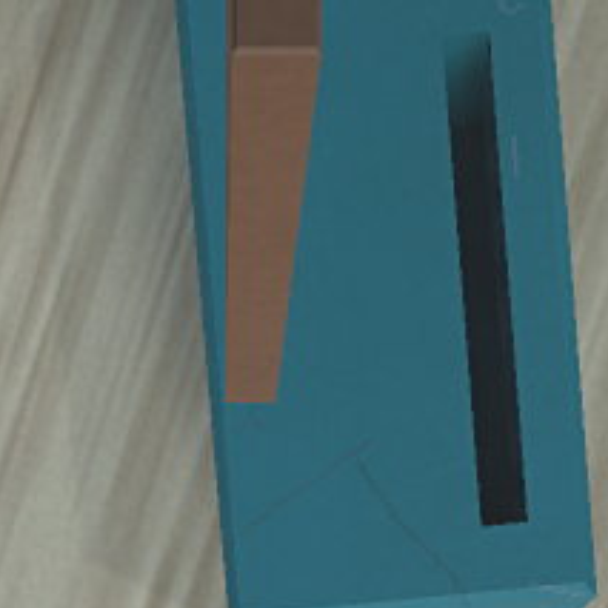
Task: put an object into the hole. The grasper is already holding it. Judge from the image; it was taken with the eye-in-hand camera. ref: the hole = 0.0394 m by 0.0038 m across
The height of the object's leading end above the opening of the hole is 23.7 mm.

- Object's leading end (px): [250, 118]
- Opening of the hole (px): [485, 280]
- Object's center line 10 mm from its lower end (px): [253, 49]
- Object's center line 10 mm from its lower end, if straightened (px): [231, 59]
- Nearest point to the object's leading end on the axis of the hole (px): [493, 186]
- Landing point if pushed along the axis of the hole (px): [283, 223]
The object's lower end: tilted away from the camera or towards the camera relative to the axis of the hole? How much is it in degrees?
2 deg towards
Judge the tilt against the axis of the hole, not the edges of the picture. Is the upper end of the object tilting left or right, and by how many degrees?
Right, 8 degrees
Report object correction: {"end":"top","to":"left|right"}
{"end":"top","to":"left"}
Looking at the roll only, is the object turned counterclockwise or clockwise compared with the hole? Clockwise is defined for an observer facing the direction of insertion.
Clockwise
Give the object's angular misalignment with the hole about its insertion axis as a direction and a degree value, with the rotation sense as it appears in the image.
clockwise 5 deg
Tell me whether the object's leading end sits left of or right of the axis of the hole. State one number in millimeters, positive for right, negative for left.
-16
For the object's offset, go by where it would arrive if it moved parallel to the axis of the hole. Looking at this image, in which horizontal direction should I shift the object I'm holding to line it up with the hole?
To the right.
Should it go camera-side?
Yes.
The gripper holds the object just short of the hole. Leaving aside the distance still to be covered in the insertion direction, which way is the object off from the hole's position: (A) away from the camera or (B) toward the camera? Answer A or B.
A
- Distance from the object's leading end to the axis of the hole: 17 mm
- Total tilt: 8 deg
